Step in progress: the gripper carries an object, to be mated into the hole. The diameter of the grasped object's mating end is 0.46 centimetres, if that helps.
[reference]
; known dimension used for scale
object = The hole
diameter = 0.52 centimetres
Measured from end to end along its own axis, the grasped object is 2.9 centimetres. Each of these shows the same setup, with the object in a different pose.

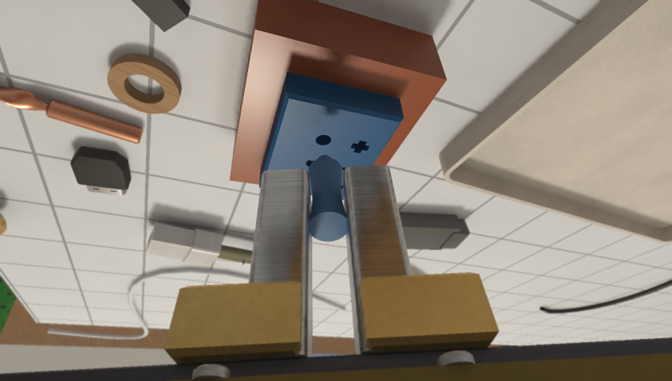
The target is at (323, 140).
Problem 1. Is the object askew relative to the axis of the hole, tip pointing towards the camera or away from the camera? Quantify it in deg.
Away, 17°
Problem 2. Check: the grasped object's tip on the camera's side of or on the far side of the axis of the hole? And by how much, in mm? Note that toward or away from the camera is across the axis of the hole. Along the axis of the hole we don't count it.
Camera's side, 3.7 mm
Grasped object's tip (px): (324, 160)
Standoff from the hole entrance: 11.7 mm

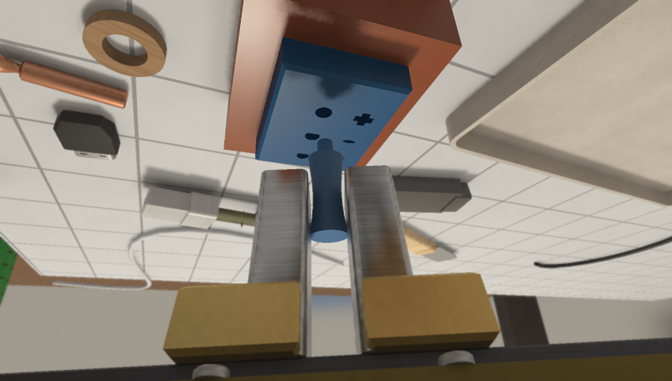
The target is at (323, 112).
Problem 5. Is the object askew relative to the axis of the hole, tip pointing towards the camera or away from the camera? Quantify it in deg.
0°
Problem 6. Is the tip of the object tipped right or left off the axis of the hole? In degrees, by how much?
0°
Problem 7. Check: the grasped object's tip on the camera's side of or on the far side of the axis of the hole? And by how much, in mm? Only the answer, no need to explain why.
0.0 mm
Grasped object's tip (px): (324, 142)
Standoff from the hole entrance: 10.7 mm

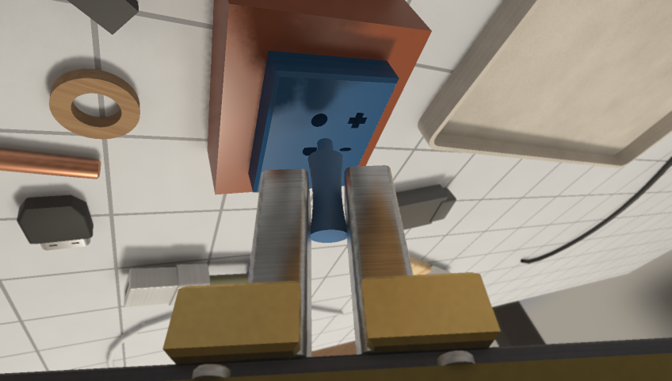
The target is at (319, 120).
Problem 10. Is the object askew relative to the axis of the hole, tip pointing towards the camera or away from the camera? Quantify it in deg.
Towards, 6°
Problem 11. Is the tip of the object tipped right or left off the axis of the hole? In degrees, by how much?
Right, 18°
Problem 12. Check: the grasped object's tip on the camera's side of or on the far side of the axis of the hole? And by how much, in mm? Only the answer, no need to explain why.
Far side, 0.4 mm
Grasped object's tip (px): (324, 142)
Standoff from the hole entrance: 8.6 mm

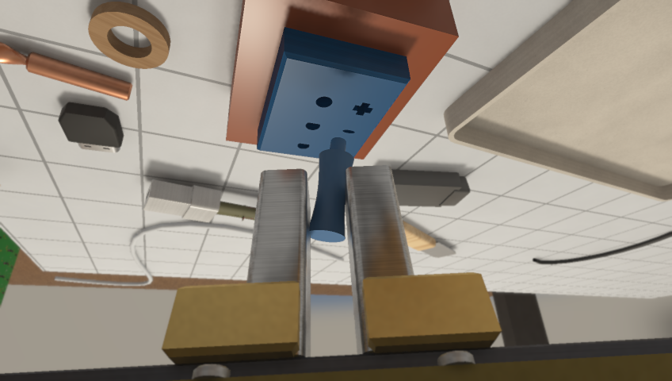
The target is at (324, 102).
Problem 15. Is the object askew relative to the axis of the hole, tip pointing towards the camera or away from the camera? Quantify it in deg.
Towards, 2°
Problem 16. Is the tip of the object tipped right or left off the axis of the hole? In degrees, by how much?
Right, 10°
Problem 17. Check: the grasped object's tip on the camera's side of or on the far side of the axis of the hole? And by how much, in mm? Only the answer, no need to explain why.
Camera's side, 1.3 mm
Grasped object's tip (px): (338, 141)
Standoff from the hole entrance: 15.6 mm

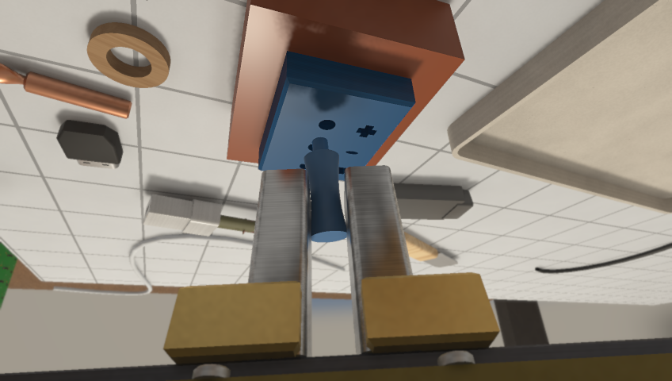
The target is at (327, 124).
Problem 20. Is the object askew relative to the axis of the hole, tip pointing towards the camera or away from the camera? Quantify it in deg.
Towards, 3°
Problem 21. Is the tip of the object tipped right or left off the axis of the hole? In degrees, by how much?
Left, 3°
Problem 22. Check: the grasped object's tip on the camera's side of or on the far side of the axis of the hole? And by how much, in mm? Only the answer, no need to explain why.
Camera's side, 2.7 mm
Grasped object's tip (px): (319, 141)
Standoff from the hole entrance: 7.6 mm

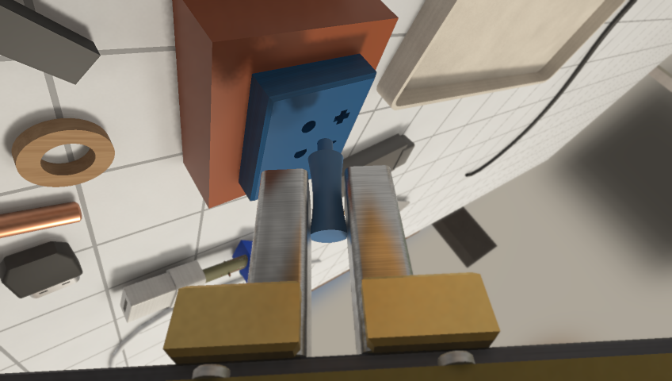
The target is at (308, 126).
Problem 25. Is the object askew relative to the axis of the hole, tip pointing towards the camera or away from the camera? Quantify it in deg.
Away, 11°
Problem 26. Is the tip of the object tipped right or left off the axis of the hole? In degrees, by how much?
Right, 29°
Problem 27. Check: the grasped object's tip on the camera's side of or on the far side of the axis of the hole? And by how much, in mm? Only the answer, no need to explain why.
Camera's side, 3.7 mm
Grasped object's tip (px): (324, 142)
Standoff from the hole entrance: 9.6 mm

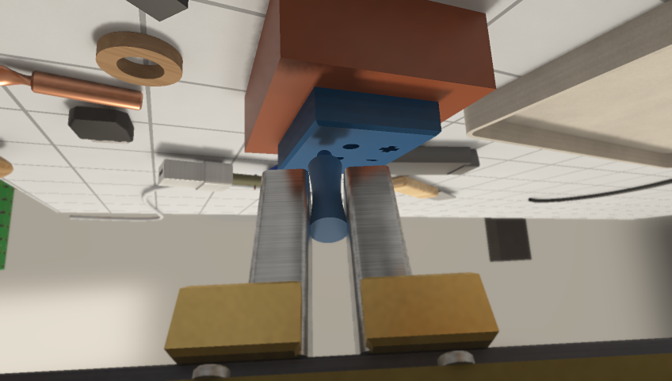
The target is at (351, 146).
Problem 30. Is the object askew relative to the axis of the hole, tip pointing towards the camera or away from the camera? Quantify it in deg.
Away, 33°
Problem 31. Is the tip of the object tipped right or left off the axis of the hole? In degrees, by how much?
Left, 2°
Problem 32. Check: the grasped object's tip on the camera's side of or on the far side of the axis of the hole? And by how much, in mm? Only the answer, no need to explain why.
Camera's side, 1.3 mm
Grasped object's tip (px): (324, 155)
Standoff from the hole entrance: 2.8 mm

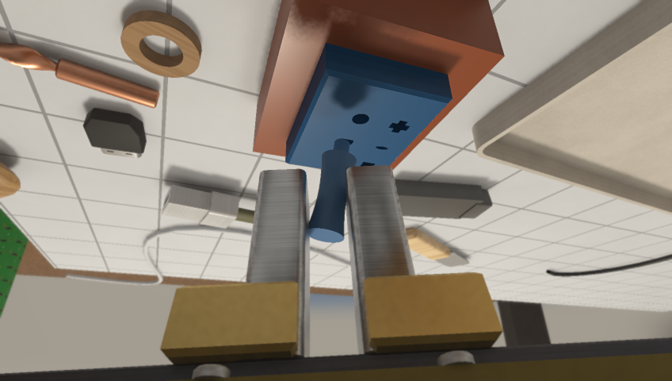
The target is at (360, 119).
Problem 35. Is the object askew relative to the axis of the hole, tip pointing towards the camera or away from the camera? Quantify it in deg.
Away, 1°
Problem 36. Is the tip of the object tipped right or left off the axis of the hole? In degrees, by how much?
Right, 10°
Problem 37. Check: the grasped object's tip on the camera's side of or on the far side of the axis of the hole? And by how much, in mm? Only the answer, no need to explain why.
Camera's side, 0.7 mm
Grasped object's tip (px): (342, 142)
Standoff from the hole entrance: 8.6 mm
